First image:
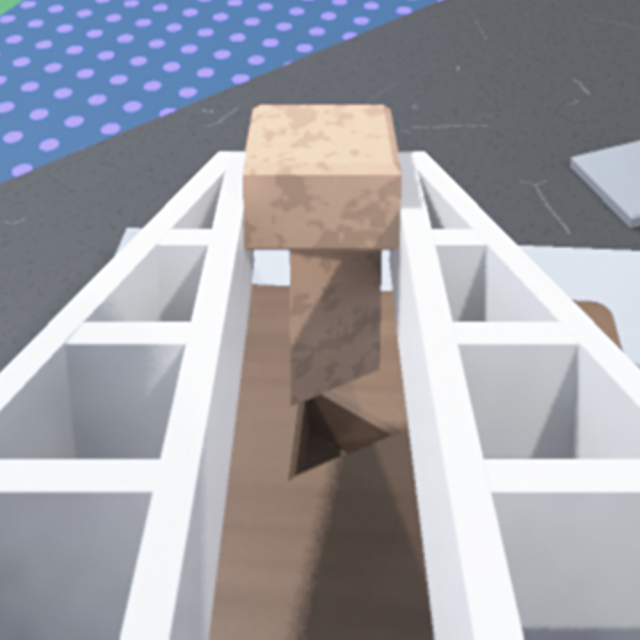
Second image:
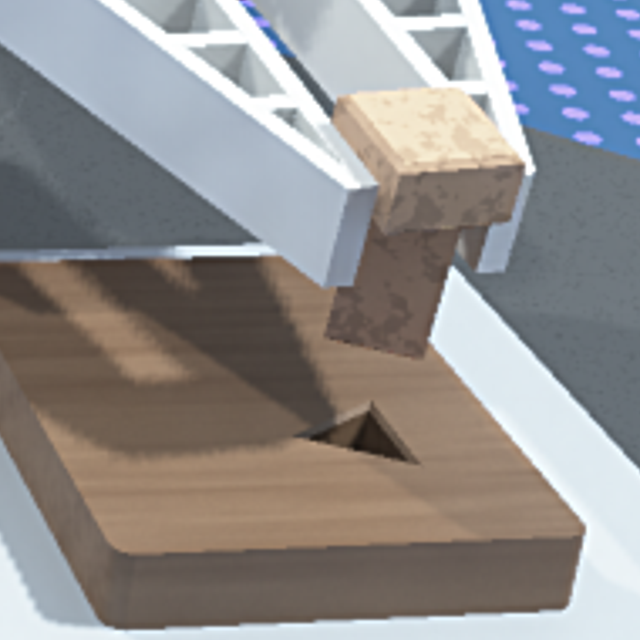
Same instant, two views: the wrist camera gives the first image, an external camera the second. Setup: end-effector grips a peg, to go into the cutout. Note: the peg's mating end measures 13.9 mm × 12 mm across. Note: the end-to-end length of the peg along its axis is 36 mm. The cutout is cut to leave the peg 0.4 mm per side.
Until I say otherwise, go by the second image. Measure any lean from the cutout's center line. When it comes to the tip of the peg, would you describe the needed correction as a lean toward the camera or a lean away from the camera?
Toward
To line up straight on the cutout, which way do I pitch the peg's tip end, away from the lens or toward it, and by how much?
Toward the lens, 8°
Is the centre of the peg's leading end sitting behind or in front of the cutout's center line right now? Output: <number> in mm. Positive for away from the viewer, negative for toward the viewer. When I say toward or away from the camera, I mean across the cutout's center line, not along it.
3.0
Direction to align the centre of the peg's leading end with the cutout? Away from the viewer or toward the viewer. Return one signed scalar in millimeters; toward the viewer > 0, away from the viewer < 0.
3.0
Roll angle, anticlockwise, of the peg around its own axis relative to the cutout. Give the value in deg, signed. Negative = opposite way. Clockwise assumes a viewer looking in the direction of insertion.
5
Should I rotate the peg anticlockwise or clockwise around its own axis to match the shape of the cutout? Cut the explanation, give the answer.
Clockwise
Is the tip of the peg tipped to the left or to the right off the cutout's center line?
Left
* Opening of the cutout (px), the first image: x=330, y=426
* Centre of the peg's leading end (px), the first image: x=321, y=374
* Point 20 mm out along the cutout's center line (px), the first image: x=328, y=327
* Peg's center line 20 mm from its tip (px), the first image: x=321, y=247
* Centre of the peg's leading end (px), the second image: x=374, y=336
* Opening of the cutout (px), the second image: x=361, y=433
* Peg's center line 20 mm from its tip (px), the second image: x=405, y=222
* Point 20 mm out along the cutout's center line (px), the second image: x=384, y=310
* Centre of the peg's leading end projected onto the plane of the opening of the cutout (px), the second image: x=358, y=423
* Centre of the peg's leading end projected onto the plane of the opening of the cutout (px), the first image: x=323, y=444
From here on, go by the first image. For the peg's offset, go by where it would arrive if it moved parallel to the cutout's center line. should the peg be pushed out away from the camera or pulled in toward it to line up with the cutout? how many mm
pushed out away from the camera, 2.9 mm
